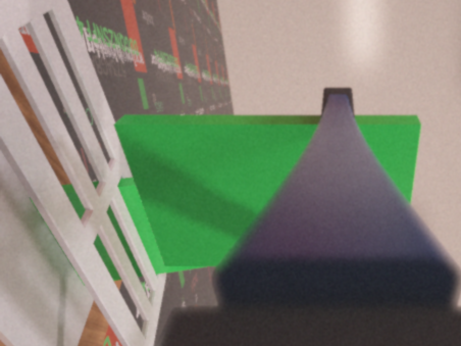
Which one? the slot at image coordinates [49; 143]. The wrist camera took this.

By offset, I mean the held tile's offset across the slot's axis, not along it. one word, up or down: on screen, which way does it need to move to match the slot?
up
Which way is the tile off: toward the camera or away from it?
Away from the camera, 5 mm.
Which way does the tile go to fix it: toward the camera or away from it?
Toward the camera, 5 mm.
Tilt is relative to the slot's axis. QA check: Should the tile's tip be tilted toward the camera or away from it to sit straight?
The tip should be tilted 10.7° toward the camera.
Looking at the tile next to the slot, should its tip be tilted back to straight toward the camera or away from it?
Its tip should be tilted back toward the camera.
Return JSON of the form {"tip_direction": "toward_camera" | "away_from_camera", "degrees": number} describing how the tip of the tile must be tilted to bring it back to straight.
{"tip_direction": "toward_camera", "degrees": 10.7}
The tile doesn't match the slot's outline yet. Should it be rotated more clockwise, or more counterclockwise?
It should be rotated more counterclockwise.
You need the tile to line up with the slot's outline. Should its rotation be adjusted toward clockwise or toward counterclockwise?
It should be adjusted toward counterclockwise.
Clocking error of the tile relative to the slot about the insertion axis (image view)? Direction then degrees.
CW 2.8 deg
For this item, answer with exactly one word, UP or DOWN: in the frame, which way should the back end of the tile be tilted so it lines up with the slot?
UP
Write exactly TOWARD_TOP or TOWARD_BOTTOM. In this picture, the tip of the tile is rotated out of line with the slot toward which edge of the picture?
TOWARD_TOP
